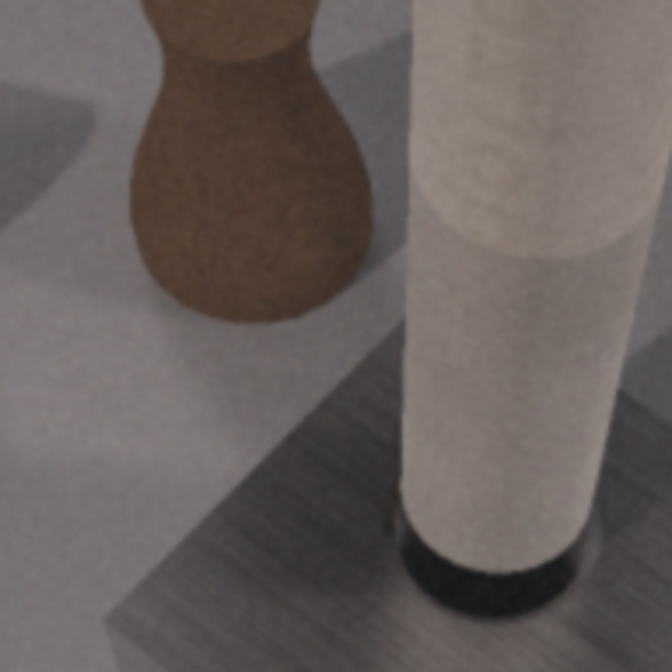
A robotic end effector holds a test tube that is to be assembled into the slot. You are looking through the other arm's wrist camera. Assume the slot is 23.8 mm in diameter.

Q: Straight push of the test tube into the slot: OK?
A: No. Shift the test tube 0.9 mm toward the viewer. Then guide it straight in.

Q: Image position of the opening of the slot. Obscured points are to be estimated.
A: (492, 525)

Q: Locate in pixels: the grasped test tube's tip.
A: (496, 491)

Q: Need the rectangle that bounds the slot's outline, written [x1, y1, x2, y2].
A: [395, 442, 588, 612]

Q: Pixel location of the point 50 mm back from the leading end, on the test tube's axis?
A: (531, 207)

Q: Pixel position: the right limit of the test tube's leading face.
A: (581, 501)

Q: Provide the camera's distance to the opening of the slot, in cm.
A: 22.0 cm

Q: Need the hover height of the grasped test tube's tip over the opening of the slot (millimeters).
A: 6.5 mm

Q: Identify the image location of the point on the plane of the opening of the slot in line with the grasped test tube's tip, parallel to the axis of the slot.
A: (493, 519)

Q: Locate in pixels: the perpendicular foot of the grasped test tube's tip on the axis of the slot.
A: (495, 497)

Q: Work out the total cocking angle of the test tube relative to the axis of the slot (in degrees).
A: 1°
